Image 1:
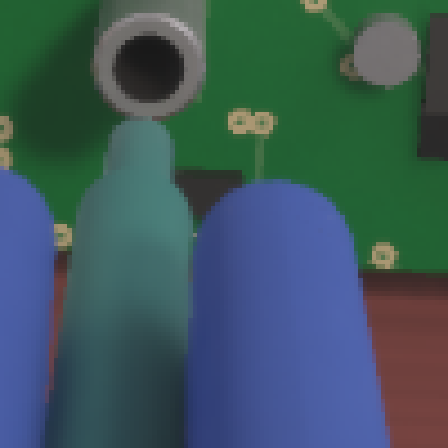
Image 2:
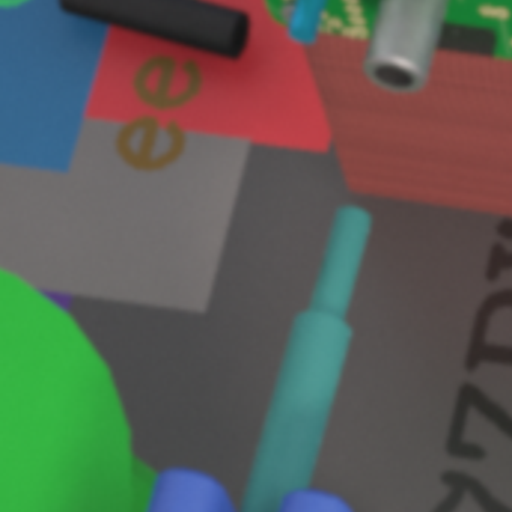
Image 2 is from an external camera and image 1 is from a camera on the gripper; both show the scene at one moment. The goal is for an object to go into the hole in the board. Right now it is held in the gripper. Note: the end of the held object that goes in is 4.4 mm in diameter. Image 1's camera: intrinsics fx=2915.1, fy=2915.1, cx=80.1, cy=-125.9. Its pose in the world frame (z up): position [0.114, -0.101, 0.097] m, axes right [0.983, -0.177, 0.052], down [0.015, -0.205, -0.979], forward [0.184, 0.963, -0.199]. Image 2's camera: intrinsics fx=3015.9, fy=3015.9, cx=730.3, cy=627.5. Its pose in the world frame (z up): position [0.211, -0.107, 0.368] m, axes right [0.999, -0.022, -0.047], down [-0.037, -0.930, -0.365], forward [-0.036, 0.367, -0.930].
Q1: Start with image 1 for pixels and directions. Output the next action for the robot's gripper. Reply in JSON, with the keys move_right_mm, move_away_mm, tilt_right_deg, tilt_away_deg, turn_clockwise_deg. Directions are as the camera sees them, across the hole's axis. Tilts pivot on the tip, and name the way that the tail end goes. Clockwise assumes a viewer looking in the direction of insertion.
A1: {"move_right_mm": 0.2, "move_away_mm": 0.0, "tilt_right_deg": 0, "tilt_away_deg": 0, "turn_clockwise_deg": 0}
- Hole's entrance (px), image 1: [148, 68]
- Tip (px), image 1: [140, 149]
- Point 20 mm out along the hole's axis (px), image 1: [144, 148]
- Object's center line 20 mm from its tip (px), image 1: [131, 247]
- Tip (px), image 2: [354, 215]
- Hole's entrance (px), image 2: [393, 76]
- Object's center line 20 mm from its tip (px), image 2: [314, 357]
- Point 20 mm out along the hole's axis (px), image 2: [356, 214]
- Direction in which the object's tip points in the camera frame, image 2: [0.20, -0.92, 0.35]
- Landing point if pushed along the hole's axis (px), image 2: [392, 76]
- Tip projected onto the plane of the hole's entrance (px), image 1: [145, 68]
